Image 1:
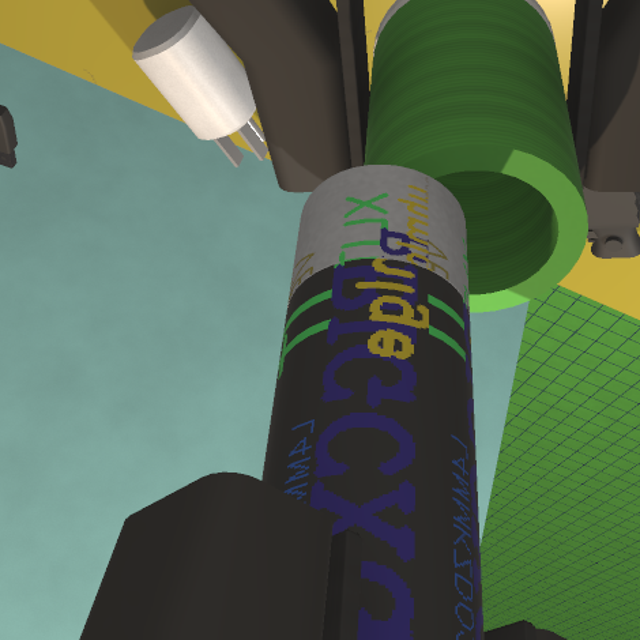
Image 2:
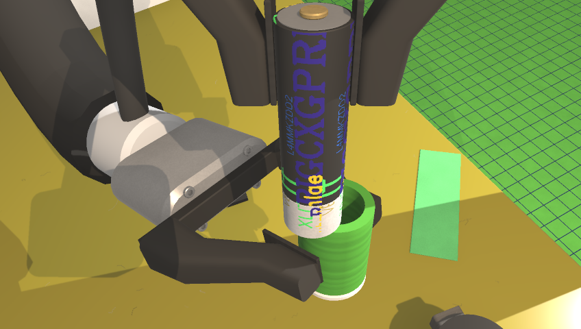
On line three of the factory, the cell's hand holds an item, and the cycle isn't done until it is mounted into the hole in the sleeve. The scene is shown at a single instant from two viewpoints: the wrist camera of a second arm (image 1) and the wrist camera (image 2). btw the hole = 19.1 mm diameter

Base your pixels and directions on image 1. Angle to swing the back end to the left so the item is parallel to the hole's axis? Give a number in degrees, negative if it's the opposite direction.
0
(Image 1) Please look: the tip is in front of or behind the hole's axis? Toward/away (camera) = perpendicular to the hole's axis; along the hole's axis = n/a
In front
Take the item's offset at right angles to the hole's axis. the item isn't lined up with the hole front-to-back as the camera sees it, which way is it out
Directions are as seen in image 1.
forward, toward the camera
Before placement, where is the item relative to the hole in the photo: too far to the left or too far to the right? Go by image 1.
It's too far to the left.
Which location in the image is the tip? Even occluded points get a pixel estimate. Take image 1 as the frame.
(383, 227)
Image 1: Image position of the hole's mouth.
(473, 237)
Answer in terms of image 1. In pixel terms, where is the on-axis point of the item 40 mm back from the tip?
(366, 569)
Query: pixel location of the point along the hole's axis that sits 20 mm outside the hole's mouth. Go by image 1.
(480, 379)
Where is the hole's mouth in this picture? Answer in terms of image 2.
(335, 203)
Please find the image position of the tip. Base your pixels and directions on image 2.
(312, 217)
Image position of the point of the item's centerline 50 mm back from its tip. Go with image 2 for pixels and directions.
(313, 75)
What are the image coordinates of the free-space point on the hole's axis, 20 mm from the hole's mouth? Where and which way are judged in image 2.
(338, 155)
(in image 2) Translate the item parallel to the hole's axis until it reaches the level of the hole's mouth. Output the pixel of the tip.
(312, 217)
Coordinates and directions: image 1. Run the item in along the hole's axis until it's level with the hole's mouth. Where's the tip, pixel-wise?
(383, 226)
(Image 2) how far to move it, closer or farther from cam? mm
farther, 6.9 mm
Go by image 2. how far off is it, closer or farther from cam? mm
closer, 6.9 mm
